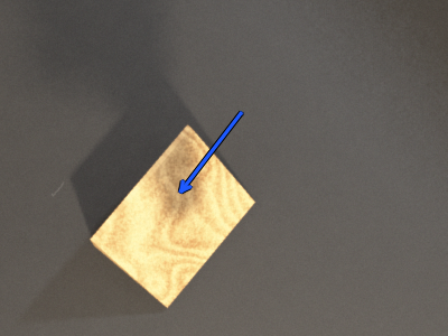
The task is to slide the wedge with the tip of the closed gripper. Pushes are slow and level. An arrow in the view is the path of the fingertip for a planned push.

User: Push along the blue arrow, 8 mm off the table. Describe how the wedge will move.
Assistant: It slides along with almost no turn.
